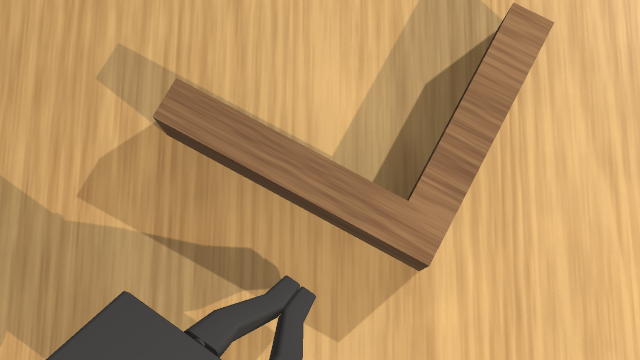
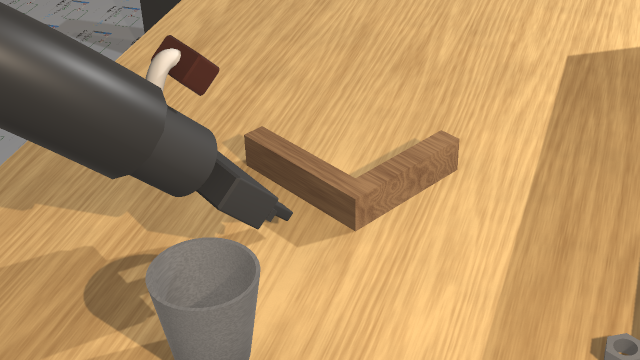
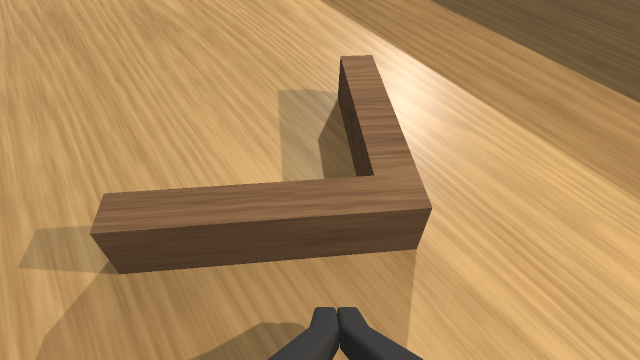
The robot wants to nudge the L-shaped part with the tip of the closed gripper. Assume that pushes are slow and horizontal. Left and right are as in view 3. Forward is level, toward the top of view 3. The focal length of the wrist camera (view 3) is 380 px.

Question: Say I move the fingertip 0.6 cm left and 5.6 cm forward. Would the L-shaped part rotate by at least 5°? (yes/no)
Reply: no

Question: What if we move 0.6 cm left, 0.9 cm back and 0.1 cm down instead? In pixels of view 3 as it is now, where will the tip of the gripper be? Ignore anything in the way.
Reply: [321, 343]

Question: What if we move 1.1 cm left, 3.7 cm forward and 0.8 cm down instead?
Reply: [310, 248]
